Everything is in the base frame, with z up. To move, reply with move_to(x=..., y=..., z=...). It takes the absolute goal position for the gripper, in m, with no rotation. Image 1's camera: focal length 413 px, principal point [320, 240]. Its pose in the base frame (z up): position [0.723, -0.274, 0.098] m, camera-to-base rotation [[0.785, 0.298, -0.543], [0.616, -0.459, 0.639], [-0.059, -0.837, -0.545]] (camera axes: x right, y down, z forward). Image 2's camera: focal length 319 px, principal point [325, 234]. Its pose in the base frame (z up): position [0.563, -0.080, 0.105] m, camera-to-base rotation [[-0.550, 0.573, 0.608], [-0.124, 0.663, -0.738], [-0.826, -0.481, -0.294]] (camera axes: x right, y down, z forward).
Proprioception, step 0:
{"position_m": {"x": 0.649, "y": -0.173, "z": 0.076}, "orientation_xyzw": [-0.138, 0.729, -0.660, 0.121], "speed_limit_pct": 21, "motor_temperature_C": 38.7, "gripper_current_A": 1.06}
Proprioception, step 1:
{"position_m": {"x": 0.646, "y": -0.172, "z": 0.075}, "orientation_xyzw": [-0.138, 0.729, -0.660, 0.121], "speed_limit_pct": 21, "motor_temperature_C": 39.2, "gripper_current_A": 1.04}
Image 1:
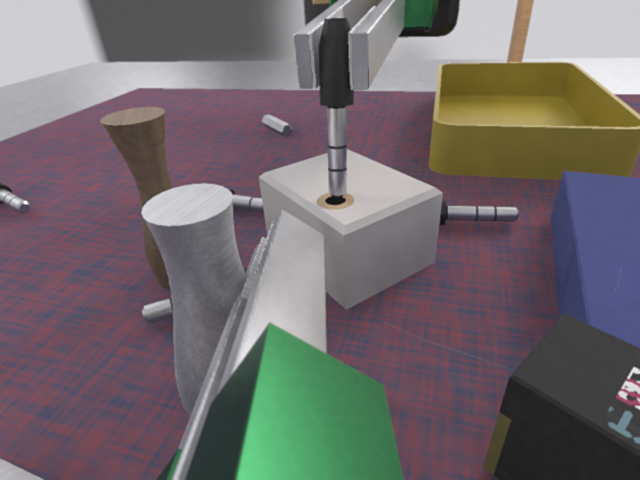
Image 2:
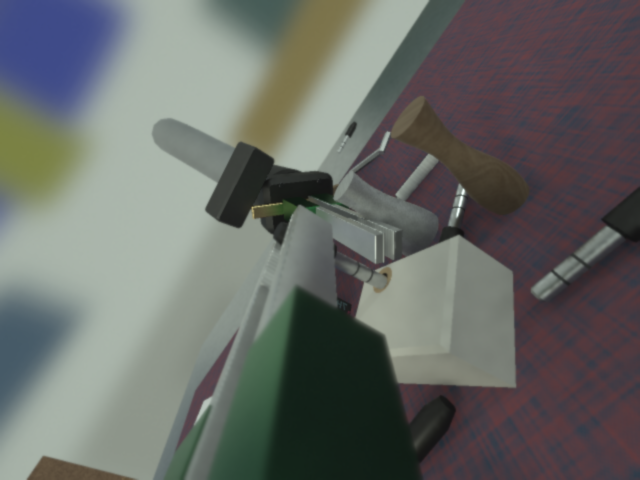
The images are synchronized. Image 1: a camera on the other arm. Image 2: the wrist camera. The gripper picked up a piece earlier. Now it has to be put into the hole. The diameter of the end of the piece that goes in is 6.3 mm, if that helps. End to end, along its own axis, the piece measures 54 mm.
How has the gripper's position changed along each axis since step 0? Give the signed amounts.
{"x": -0.003, "y": 0.001, "z": -0.001}
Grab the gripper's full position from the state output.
{"x": 0.646, "y": -0.172, "z": 0.075}
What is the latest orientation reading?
[-0.138, 0.729, -0.660, 0.121]
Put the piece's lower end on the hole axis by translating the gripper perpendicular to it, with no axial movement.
move_to(x=0.647, y=-0.175, z=0.075)
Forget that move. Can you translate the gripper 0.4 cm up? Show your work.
Now at {"x": 0.646, "y": -0.172, "z": 0.075}
Move by {"x": 0.000, "y": 0.000, "z": 0.004}
x: 0.646 + 0.000 = 0.646
y: -0.172 + 0.000 = -0.172
z: 0.075 + 0.004 = 0.079
Answer: move_to(x=0.646, y=-0.172, z=0.079)
